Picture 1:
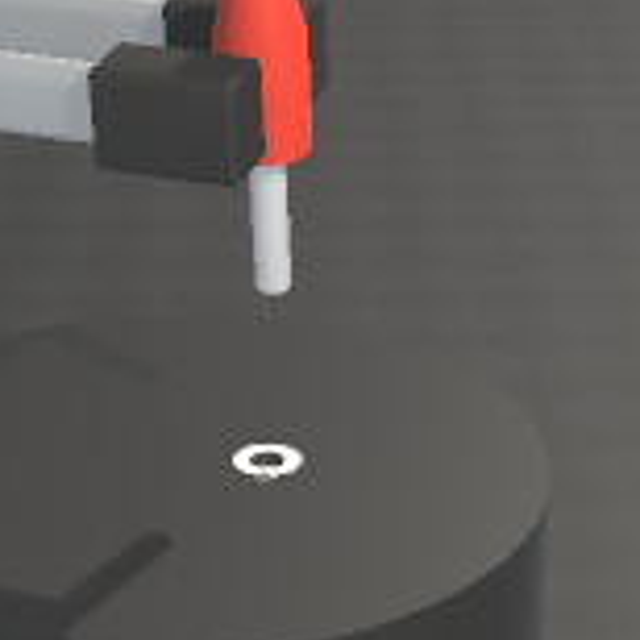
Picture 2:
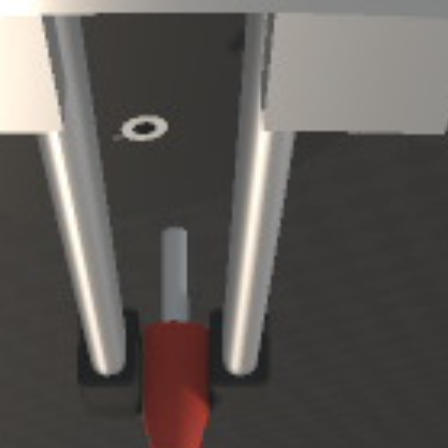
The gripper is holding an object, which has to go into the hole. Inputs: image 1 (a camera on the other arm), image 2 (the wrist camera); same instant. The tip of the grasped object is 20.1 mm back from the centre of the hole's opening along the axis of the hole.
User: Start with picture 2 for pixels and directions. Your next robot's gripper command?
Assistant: Tilt the object's back end 6° right, pivoting on its tip. Shift the object 2.9 mm left. Then guide it straight in.
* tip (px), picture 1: (273, 289)
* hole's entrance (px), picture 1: (267, 460)
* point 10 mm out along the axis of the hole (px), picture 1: (266, 381)
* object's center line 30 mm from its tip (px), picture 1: (260, 45)
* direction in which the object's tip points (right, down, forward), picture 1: [0.03, 0.89, 0.45]
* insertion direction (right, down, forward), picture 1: [-0.01, 0.94, 0.35]
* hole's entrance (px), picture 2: (144, 128)
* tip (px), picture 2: (175, 230)
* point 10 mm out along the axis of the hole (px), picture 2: (150, 178)
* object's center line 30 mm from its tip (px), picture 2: (174, 405)
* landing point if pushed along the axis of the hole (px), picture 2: (161, 125)
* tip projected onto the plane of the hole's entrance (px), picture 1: (274, 448)
